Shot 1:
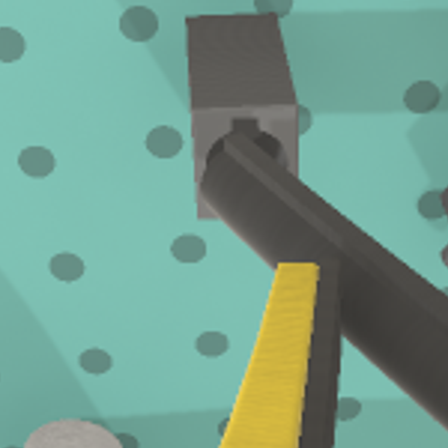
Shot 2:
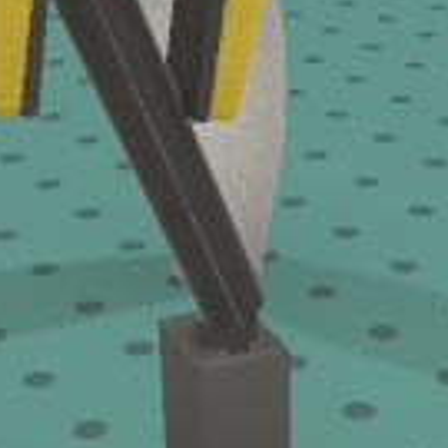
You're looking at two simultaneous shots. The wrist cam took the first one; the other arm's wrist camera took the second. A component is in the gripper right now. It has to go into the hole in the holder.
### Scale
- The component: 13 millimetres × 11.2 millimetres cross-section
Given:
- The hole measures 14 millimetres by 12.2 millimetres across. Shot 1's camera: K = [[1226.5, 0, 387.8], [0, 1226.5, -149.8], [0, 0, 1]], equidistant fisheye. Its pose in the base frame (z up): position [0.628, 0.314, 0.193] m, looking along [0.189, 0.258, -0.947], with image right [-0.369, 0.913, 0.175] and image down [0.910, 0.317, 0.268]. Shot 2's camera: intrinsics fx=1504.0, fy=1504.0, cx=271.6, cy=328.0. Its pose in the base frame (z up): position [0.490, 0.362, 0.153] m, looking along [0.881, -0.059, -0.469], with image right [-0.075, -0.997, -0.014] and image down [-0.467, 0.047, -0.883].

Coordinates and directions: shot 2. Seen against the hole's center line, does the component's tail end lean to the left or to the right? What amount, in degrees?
18° left

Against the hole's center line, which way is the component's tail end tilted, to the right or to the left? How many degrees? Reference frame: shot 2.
18° left

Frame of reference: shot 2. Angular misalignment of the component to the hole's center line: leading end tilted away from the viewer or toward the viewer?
Away

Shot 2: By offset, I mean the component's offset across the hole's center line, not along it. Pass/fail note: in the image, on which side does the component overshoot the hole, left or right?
Right

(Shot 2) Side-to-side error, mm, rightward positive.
1.8 mm

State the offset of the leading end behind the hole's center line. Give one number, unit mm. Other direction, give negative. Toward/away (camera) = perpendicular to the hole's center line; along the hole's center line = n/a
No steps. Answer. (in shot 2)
0.6

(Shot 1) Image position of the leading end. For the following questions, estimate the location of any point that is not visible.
(235, 181)

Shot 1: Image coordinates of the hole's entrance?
(246, 164)

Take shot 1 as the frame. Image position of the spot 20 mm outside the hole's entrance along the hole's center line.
(257, 238)

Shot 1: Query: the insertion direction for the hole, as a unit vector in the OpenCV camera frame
[-0.18, -0.27, 0.95]

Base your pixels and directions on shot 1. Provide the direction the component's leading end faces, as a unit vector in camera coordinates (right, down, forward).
[-0.52, -0.16, 0.84]

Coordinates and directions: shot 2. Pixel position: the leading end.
(232, 304)

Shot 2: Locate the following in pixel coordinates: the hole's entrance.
(222, 332)

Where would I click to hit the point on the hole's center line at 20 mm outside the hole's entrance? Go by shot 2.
(218, 222)

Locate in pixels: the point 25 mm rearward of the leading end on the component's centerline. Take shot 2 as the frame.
(180, 188)

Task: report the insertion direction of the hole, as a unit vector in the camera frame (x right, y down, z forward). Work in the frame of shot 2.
[0.01, 0.88, 0.47]

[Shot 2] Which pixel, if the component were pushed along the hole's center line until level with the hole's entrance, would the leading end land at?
(233, 330)

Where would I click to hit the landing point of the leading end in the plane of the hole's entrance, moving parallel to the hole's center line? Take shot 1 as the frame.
(233, 164)

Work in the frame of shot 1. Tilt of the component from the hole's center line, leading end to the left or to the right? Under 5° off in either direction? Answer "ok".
Left

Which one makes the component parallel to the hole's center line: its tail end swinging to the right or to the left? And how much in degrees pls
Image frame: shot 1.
22° left
